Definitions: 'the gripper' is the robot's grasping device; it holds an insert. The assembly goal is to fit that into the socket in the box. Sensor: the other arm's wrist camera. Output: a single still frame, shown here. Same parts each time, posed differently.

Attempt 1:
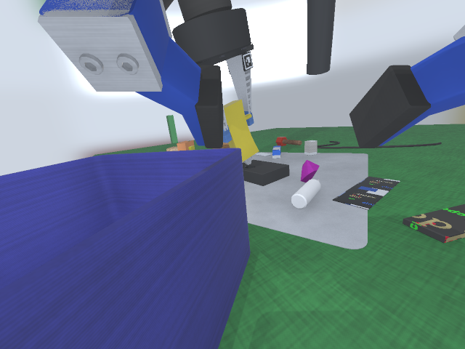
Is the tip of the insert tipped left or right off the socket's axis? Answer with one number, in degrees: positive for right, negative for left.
14
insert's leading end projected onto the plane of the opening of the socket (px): (249, 167)
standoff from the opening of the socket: 6.2 mm

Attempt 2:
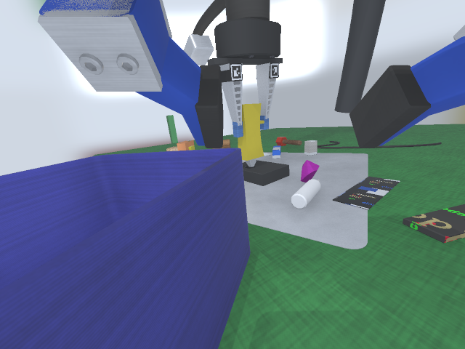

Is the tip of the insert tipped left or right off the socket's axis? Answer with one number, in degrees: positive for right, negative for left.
0
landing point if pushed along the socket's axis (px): (251, 166)
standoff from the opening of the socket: 0.9 mm

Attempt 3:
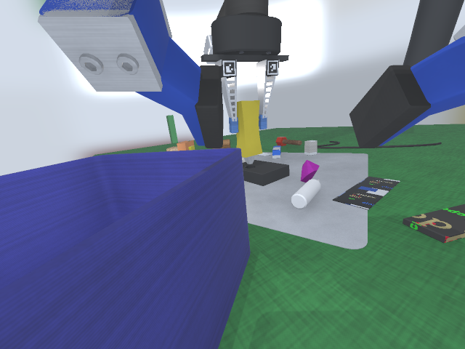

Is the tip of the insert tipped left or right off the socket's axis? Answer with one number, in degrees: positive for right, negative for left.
0
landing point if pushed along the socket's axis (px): (250, 166)
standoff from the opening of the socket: 4.9 mm

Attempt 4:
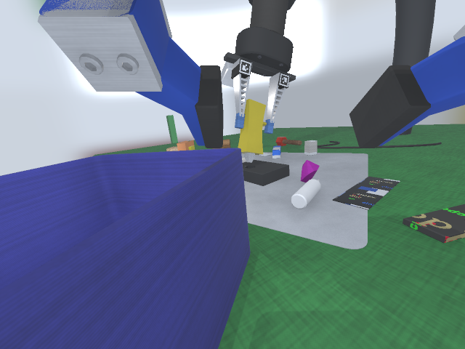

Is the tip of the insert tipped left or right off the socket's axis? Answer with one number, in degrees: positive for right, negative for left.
-8
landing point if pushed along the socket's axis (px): (249, 167)
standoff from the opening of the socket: 7.2 mm

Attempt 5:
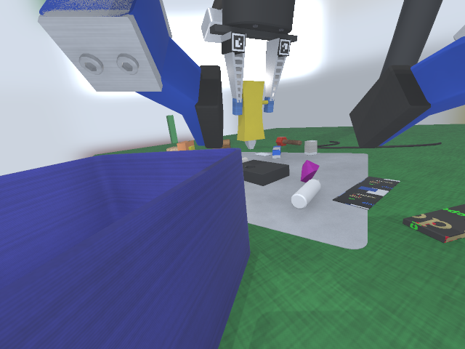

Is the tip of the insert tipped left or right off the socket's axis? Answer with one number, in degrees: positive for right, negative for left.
-3
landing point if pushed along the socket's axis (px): (252, 167)
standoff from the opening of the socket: 27.0 mm

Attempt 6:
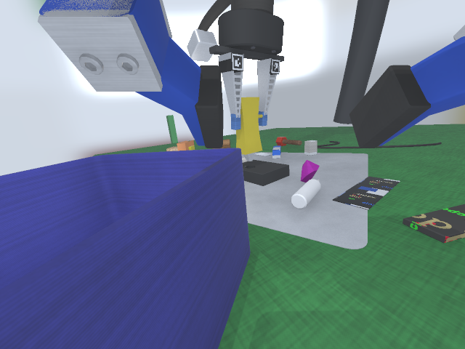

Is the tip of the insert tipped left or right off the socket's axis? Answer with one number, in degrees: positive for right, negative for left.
0
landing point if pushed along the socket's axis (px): (250, 166)
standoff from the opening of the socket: 9.1 mm

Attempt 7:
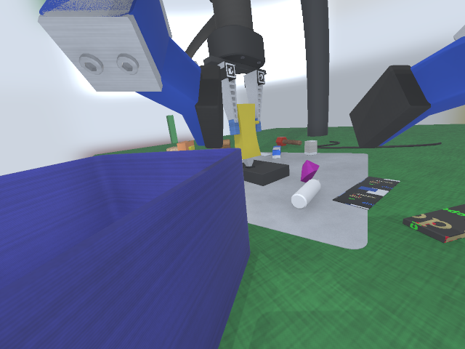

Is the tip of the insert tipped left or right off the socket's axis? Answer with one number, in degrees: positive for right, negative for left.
3
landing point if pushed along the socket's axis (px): (249, 167)
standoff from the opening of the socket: 1.6 mm

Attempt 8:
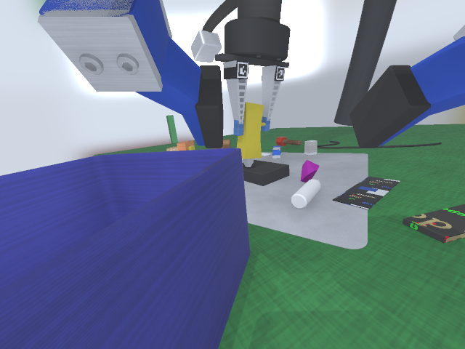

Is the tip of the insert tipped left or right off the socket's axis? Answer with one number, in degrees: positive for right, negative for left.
-6
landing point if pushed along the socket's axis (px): (248, 168)
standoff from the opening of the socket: 1.7 mm
